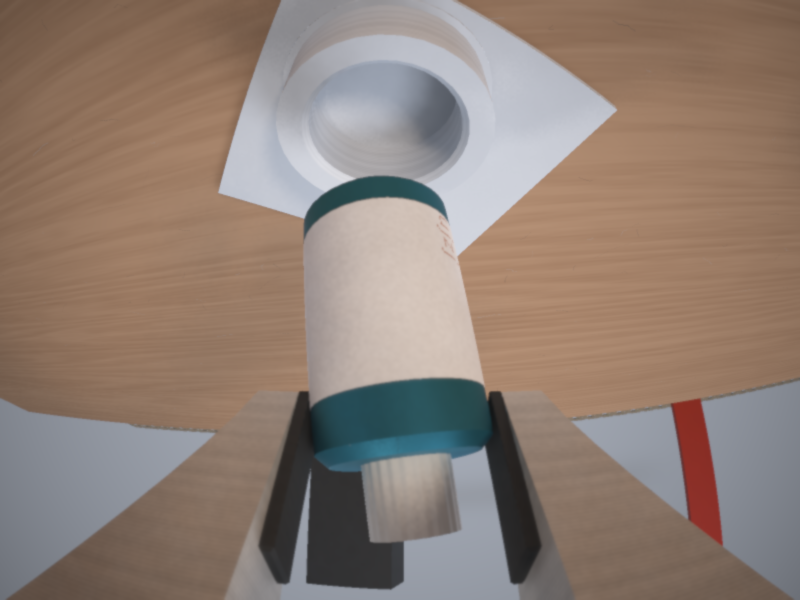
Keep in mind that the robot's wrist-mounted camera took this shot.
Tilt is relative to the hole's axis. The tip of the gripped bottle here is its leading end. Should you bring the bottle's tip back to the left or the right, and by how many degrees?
The right, 8°
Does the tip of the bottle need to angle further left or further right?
Further right
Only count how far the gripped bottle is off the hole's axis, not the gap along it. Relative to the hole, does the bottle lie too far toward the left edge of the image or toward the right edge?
It lies too far toward the left edge.
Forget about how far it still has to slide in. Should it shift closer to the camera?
No
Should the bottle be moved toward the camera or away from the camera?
away from the camera
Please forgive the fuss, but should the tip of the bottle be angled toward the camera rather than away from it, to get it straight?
No
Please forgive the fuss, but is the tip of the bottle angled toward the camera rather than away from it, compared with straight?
Yes
